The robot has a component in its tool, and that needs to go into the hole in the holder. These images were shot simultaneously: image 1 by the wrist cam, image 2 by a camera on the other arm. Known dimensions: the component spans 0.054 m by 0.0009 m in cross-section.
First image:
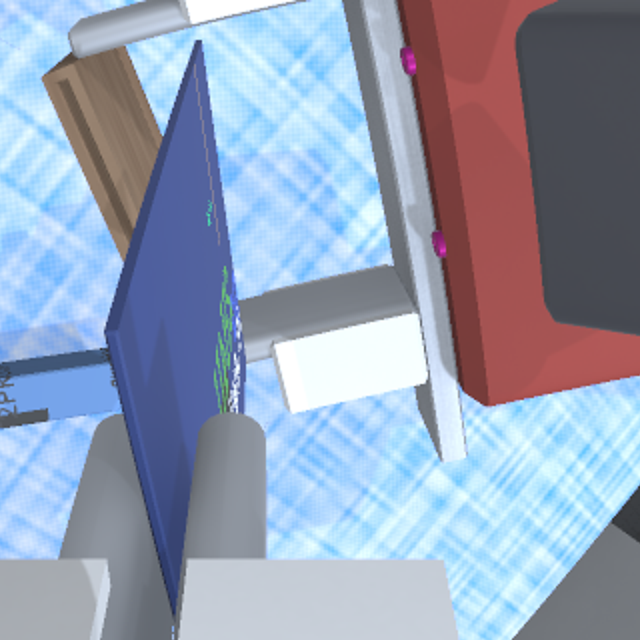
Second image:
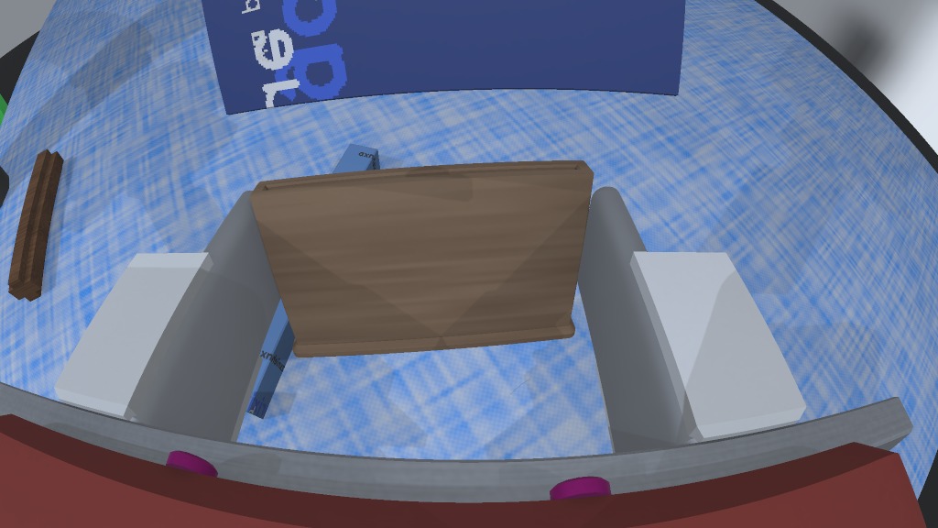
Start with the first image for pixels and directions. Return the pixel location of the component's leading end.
x=222, y=210
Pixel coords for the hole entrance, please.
x=123, y=222
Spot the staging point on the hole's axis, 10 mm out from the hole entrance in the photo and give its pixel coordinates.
x=114, y=243
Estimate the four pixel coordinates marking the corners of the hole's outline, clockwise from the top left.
x=59, y=87, x=67, y=84, x=182, y=347, x=175, y=349
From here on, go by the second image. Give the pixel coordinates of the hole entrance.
x=420, y=173
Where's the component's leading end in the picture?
x=429, y=91
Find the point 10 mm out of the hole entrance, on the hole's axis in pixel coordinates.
x=416, y=116
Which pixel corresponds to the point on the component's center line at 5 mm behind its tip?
x=425, y=47
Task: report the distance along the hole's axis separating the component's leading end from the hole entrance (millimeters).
18.8
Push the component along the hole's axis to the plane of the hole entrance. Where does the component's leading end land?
x=437, y=236
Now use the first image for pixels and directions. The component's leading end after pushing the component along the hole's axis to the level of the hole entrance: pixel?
x=228, y=174
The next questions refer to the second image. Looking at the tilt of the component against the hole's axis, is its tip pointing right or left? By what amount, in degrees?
3° right
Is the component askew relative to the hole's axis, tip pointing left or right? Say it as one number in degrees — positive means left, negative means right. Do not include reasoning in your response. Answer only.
-3
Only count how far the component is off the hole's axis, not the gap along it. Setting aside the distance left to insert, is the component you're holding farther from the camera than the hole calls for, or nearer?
Nearer
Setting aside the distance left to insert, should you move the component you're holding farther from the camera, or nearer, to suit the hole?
Farther
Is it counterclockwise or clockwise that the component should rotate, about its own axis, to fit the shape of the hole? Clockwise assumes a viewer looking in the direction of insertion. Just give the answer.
counterclockwise
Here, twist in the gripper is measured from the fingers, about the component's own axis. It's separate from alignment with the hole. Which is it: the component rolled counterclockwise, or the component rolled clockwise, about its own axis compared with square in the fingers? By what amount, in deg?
6° counterclockwise
